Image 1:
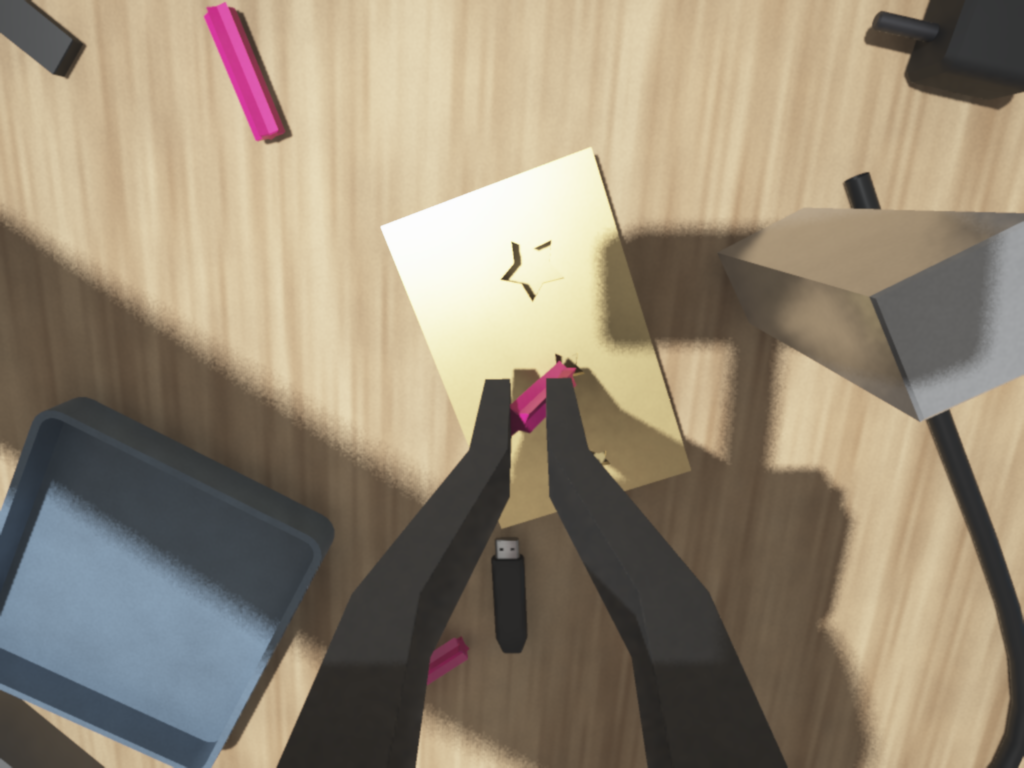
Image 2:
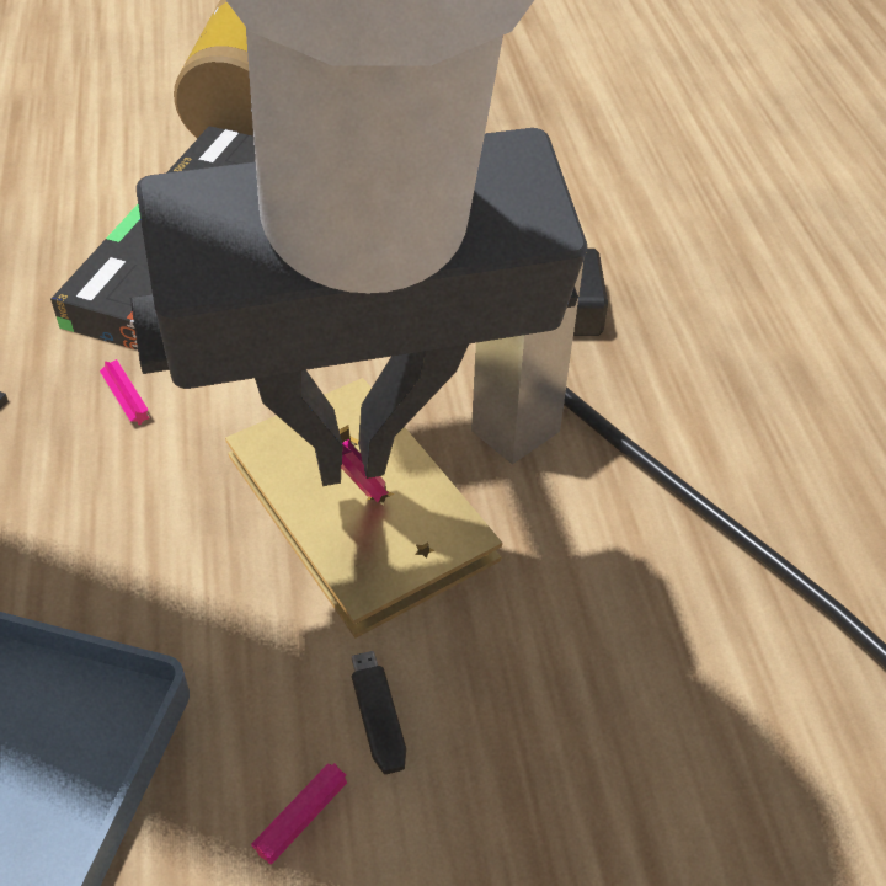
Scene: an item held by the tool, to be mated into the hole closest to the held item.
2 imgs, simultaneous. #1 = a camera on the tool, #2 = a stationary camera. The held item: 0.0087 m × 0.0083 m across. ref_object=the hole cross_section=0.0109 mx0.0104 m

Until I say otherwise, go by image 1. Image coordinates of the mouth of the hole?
[566, 368]
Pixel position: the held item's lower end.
[564, 374]
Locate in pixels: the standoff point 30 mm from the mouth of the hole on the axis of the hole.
[571, 397]
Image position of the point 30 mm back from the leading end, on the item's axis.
[522, 415]
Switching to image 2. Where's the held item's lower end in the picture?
[378, 492]
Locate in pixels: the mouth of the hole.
[379, 493]
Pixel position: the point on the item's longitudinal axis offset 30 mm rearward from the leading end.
[345, 455]
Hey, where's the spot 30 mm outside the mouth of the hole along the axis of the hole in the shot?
[377, 439]
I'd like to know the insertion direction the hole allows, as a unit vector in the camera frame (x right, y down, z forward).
[-0.02, 0.67, 0.74]
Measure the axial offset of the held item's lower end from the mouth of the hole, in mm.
3 mm
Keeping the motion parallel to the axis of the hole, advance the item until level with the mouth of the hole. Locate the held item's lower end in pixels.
[378, 496]
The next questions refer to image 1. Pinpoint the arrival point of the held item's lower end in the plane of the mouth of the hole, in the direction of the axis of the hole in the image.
[564, 372]
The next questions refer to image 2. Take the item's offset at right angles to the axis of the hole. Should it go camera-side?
No.
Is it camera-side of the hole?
Yes.
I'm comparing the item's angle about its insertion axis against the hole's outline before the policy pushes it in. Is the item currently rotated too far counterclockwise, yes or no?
No.
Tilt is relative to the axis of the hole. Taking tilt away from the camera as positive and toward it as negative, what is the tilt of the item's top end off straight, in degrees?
-11°
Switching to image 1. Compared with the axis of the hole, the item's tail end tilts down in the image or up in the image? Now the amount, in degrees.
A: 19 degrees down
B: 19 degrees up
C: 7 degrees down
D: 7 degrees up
C
